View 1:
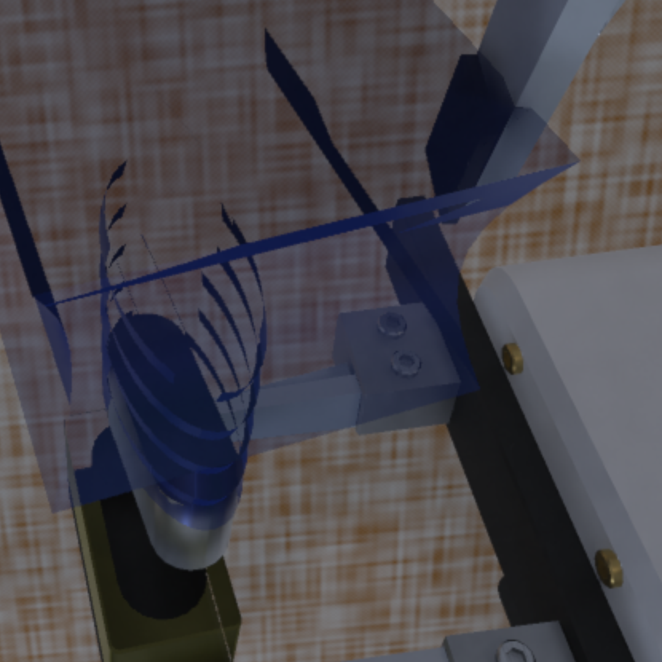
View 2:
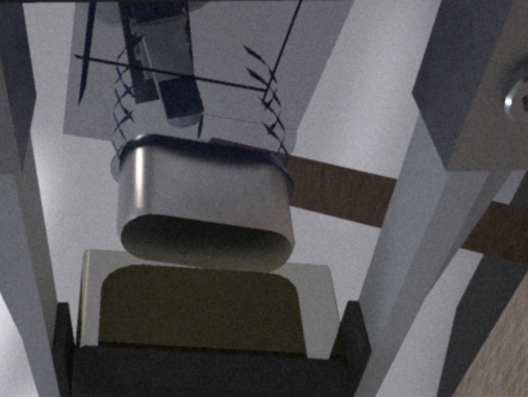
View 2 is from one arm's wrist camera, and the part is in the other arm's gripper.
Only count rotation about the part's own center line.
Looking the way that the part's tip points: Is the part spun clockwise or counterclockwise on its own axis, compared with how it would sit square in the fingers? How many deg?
counterclockwise, 18.6°
